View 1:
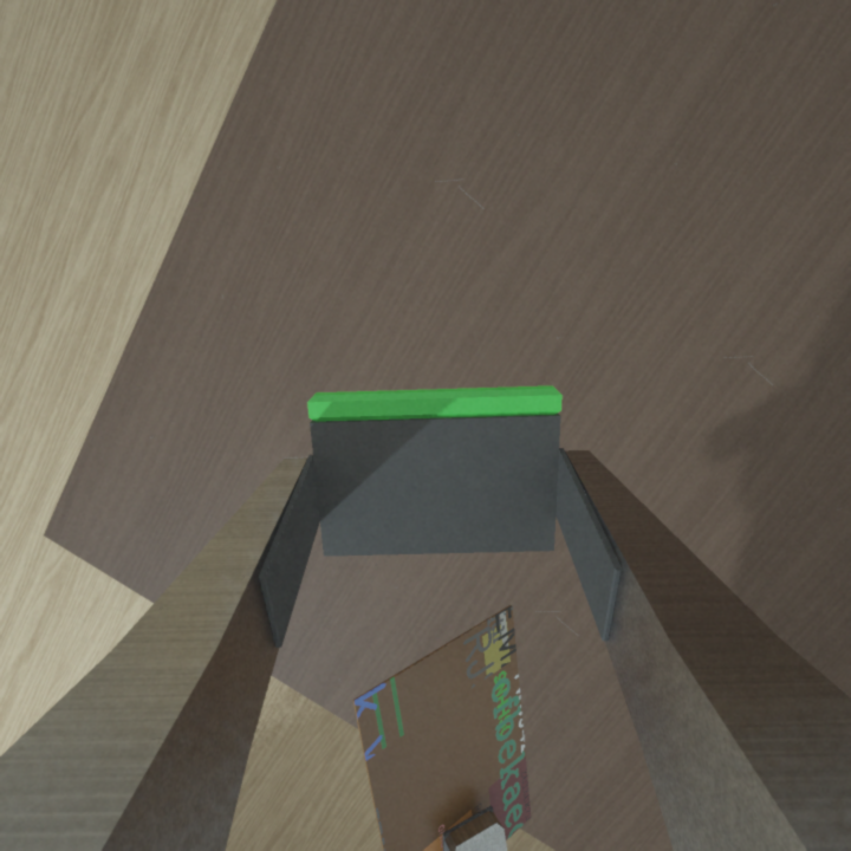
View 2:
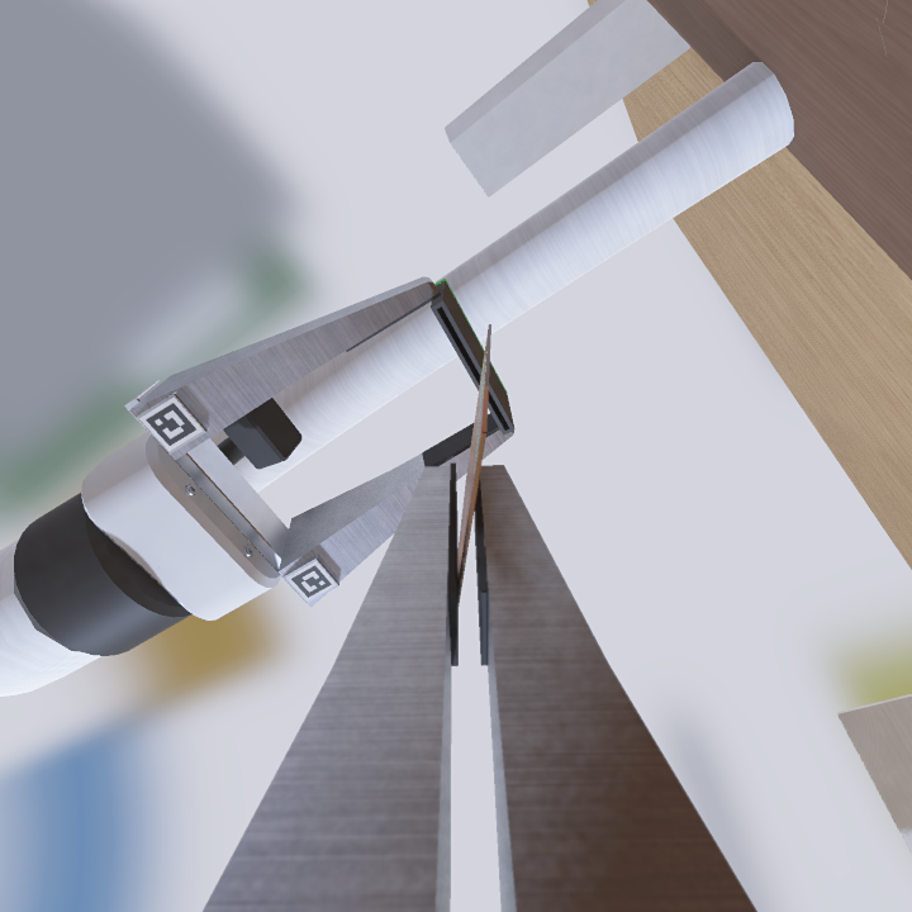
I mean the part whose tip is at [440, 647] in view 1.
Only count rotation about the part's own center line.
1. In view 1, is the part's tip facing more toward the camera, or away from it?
Toward
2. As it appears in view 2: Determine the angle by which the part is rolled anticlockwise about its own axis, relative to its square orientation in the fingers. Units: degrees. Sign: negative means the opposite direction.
-9
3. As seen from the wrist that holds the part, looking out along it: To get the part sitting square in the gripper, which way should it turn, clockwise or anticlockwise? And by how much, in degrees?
Anticlockwise, 9°
